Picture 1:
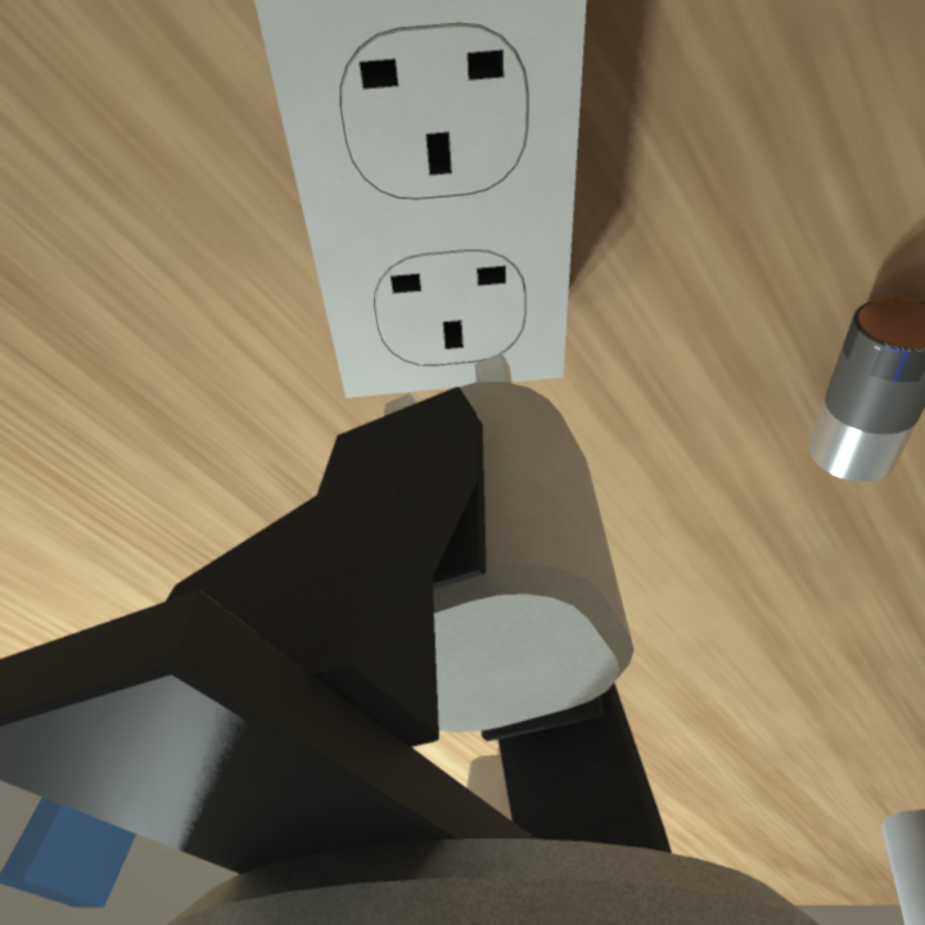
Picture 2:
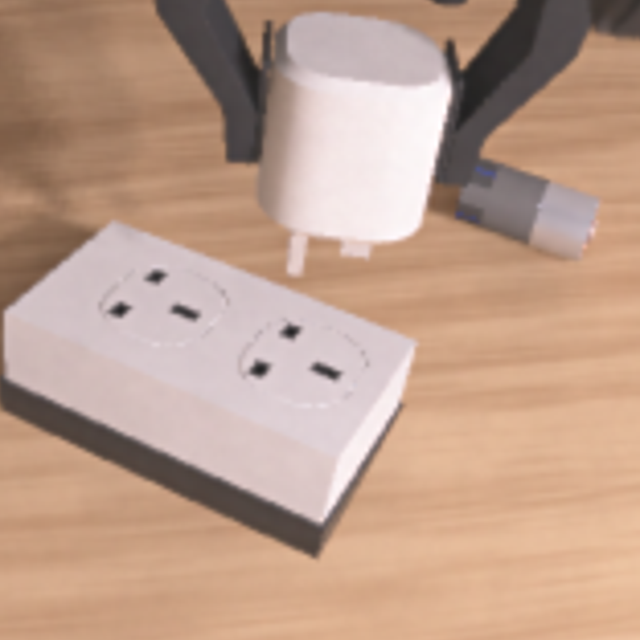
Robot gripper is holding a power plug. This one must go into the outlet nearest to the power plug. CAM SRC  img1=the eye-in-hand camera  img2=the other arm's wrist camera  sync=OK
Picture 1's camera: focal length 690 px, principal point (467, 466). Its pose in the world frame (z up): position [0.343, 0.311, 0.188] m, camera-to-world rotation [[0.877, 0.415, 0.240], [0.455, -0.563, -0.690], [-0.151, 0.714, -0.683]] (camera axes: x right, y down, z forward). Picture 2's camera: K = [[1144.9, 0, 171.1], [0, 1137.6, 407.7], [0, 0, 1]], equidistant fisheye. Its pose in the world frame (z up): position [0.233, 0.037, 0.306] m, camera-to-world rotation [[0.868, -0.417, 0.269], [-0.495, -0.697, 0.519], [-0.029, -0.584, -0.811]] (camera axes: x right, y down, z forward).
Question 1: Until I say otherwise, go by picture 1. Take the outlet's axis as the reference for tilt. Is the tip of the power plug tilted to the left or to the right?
The tip is tilted to the right.
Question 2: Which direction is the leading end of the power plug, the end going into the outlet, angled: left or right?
right
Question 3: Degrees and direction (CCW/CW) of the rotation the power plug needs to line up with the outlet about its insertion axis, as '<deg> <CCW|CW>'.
24 CW
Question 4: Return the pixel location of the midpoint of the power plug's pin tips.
(465, 412)
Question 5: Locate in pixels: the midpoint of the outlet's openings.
(451, 311)
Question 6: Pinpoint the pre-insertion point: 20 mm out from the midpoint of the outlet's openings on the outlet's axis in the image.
(457, 356)
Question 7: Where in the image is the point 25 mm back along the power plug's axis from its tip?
(472, 495)
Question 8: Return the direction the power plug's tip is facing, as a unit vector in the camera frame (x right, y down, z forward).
[-0.05, -0.71, 0.70]
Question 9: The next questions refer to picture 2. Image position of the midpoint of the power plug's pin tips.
(327, 250)
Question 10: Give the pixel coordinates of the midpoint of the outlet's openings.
(303, 361)
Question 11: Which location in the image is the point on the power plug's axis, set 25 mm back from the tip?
(341, 175)
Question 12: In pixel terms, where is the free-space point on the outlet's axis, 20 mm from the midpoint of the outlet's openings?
(314, 309)
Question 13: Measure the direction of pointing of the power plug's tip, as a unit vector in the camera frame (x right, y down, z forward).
[-0.07, 0.72, 0.69]
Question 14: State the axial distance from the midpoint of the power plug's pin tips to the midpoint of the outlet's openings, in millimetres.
41
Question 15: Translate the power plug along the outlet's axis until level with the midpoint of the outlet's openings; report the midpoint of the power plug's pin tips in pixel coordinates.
(304, 361)
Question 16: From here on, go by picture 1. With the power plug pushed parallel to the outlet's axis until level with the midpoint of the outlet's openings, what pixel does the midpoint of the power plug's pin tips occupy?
(452, 311)
